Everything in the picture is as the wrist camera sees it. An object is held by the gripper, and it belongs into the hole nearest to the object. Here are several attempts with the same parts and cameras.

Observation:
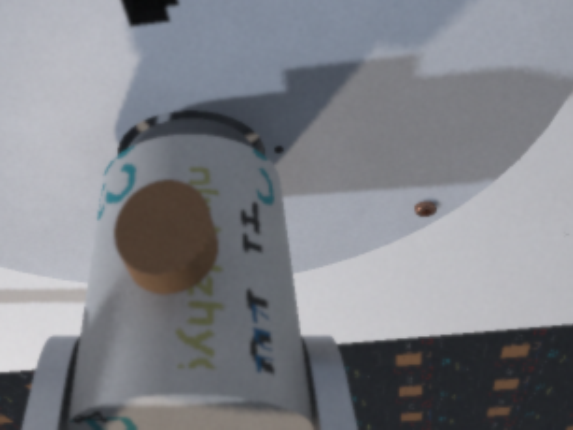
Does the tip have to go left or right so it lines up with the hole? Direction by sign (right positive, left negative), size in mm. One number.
0.0
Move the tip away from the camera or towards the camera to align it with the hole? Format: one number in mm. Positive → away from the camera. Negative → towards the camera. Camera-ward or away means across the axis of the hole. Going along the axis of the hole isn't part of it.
0.0
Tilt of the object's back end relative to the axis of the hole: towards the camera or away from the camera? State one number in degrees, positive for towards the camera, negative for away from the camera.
0
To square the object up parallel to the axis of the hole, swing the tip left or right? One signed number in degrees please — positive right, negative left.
0
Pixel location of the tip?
(191, 158)
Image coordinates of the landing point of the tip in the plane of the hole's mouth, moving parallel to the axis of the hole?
(191, 157)

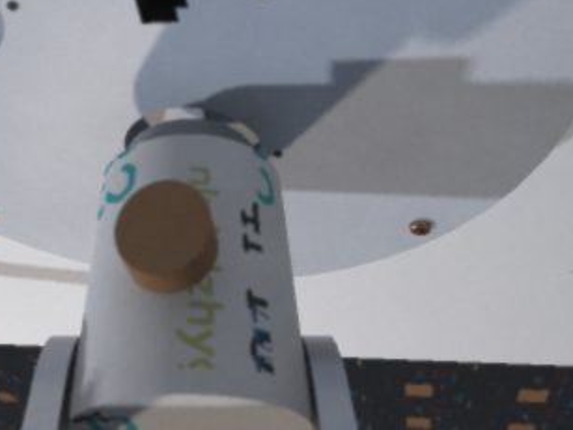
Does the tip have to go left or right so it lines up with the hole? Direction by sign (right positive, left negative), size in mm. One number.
0.4
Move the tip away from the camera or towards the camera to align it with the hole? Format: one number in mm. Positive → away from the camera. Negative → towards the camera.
4.4
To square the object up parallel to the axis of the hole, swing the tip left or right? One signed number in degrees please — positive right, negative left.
6
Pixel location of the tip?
(191, 158)
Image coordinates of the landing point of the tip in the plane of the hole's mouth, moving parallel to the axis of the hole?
(193, 141)

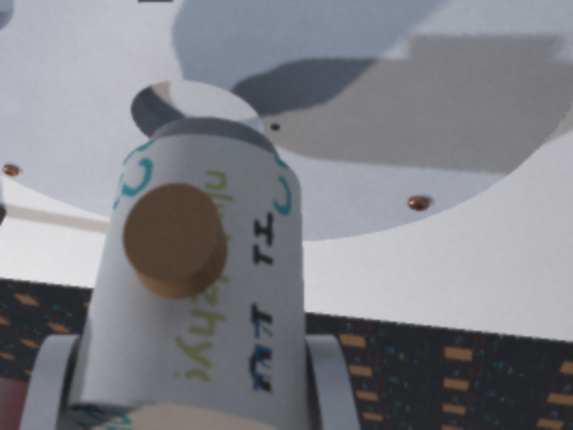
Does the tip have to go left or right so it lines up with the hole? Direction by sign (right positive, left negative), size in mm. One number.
-5.1
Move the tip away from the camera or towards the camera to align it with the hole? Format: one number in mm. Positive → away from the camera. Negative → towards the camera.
7.5
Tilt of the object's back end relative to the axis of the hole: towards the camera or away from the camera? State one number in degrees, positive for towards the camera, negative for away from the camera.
1
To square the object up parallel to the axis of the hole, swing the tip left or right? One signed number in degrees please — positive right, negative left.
4
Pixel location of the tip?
(212, 154)
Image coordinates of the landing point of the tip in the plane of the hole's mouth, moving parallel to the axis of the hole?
(220, 109)

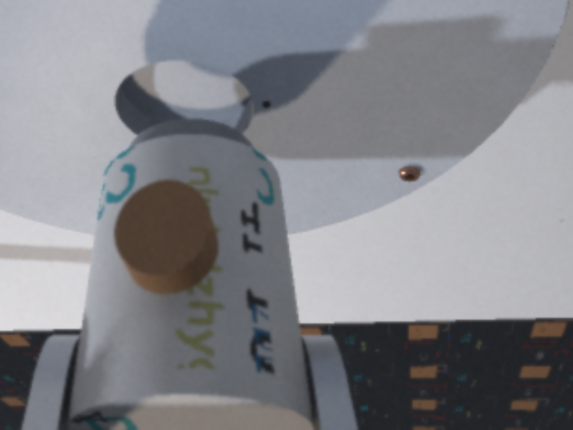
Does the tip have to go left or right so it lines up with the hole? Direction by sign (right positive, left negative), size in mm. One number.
-2.6
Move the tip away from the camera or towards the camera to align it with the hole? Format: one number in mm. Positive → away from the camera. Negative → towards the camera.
-2.0
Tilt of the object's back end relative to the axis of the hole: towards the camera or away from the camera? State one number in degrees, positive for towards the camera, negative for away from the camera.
0
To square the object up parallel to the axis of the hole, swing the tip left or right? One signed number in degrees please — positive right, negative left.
4
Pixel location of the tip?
(191, 158)
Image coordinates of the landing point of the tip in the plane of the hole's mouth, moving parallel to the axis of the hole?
(194, 115)
